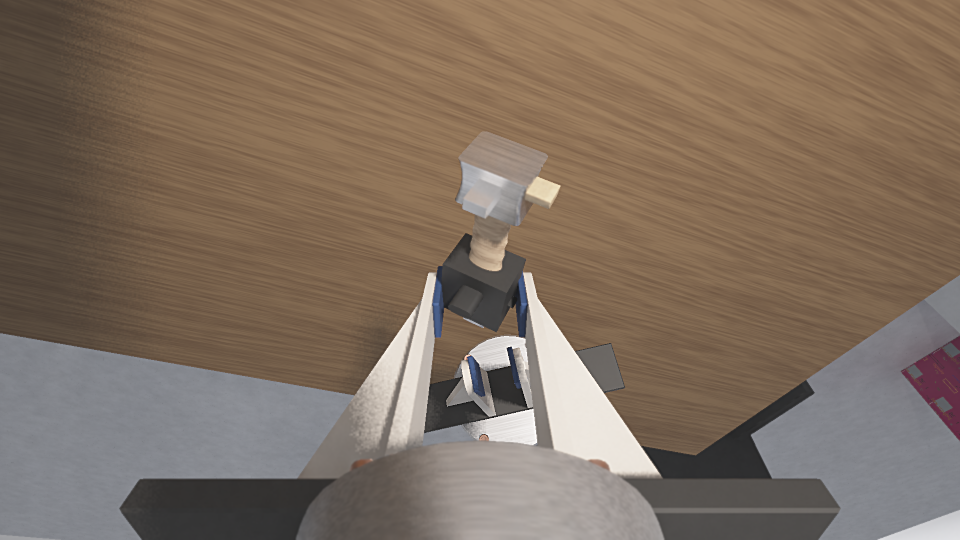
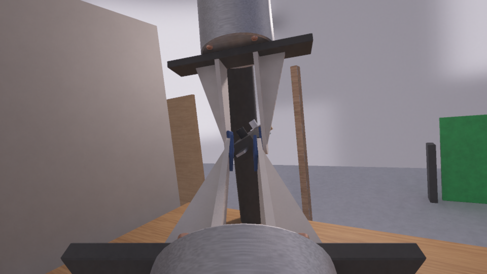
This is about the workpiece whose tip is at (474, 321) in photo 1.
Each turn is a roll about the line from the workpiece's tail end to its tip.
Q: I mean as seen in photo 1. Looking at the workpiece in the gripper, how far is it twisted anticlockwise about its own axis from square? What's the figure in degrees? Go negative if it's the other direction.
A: -26

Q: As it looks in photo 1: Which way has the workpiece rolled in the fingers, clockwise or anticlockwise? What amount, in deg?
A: 26° clockwise

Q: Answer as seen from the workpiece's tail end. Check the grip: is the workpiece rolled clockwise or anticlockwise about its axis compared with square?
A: Clockwise

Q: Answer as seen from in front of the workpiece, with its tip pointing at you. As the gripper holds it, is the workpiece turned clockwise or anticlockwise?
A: Anticlockwise
